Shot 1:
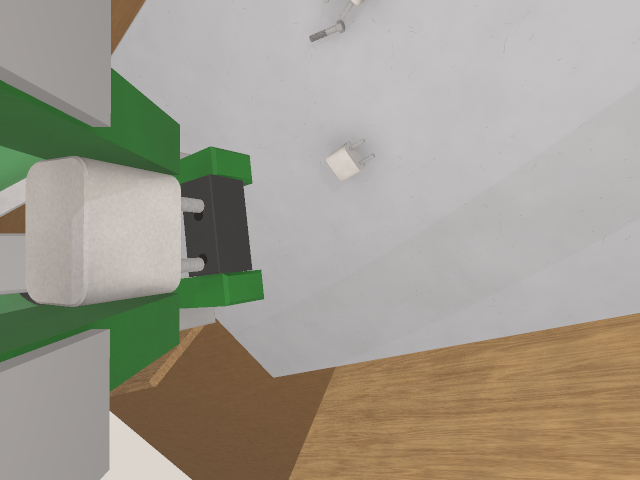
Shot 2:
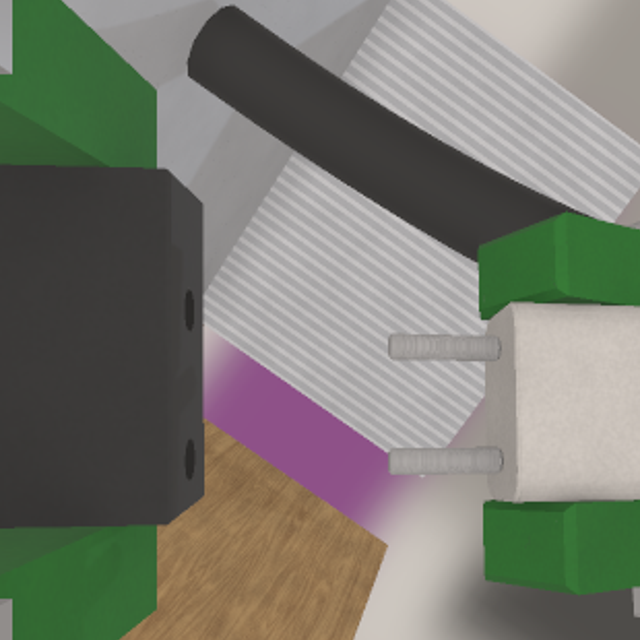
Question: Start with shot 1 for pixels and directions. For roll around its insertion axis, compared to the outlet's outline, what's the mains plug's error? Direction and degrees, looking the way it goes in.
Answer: Clockwise 8°

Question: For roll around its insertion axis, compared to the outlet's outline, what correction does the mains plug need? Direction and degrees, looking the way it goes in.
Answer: Counterclockwise 8°

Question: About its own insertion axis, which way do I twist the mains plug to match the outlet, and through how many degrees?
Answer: Counterclockwise, through 8 degrees.

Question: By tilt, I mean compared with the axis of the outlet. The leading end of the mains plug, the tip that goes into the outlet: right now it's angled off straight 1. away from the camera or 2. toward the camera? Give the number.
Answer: 1

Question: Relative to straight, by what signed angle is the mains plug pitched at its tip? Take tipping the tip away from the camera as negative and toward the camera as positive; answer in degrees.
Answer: -6°

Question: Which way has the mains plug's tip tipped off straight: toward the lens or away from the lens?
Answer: Away from the lens, by 6°.

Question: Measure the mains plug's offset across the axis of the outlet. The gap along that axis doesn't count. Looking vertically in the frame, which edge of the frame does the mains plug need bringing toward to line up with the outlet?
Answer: The bottom edge

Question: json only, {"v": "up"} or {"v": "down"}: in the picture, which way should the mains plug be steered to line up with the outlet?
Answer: {"v": "down"}

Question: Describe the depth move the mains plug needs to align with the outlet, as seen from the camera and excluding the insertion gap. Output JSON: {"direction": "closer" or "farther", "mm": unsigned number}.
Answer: {"direction": "farther", "mm": 28.1}
